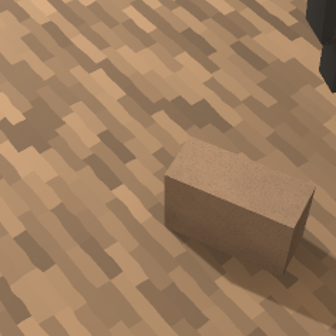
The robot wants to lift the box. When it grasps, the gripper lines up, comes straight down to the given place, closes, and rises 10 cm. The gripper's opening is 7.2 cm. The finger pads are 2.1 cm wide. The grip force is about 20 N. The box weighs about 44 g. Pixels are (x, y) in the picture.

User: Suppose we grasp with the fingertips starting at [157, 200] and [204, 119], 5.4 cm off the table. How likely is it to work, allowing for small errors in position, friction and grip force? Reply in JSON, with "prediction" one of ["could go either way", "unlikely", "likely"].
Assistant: {"prediction": "likely"}
